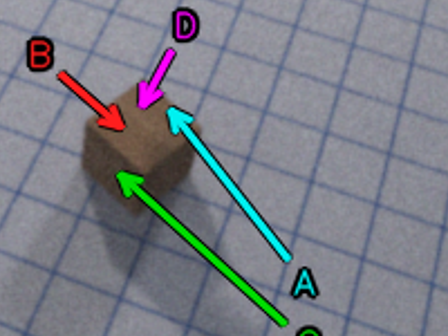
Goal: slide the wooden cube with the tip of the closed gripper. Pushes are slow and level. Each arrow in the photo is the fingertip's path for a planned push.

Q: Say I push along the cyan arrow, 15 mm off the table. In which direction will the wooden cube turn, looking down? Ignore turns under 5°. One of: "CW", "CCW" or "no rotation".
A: CCW
